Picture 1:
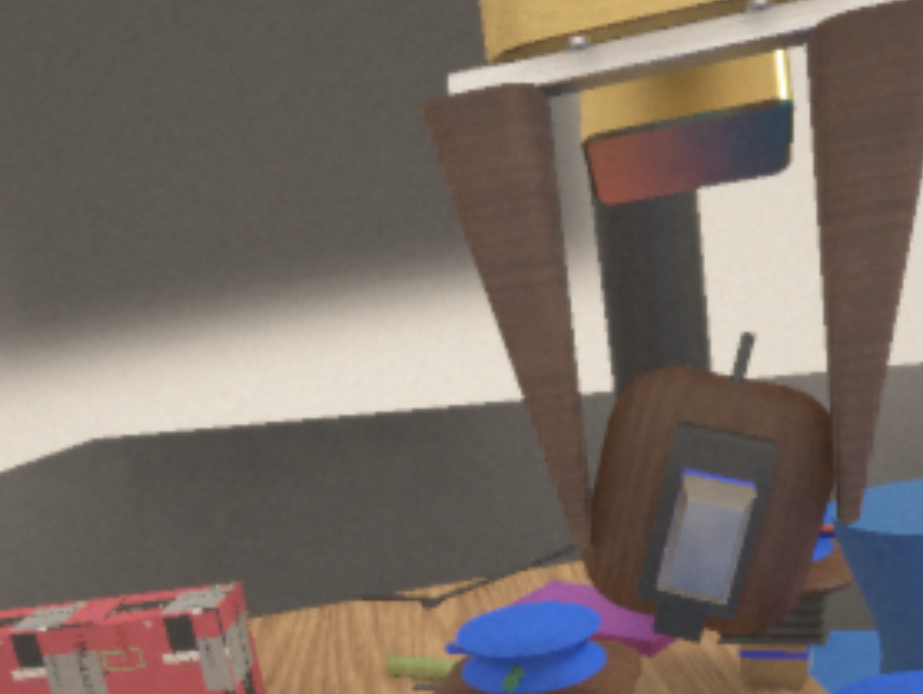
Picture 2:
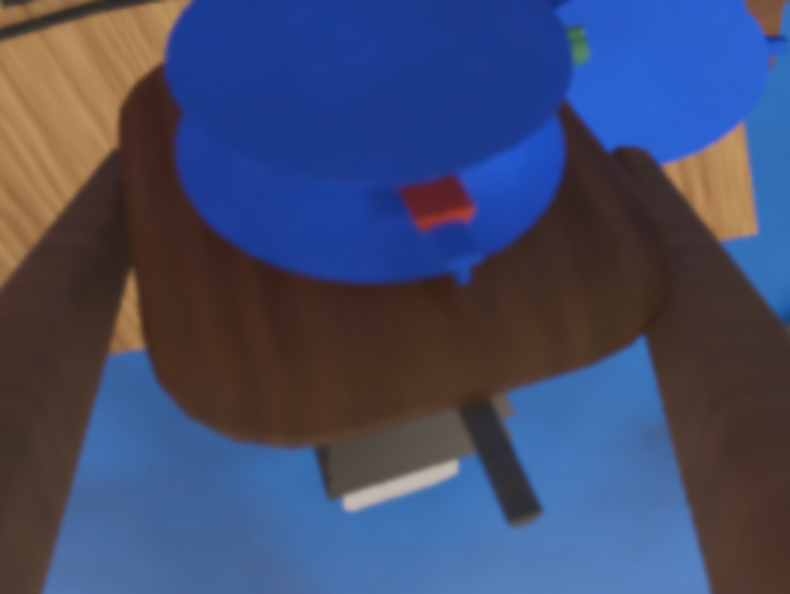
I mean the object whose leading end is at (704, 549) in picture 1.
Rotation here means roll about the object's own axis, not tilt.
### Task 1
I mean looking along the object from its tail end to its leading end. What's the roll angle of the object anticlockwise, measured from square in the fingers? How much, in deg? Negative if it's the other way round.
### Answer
18.3
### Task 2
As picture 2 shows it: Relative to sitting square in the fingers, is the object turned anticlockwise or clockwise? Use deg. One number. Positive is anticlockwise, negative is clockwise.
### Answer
18.3
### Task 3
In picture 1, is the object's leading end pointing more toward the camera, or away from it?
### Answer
toward
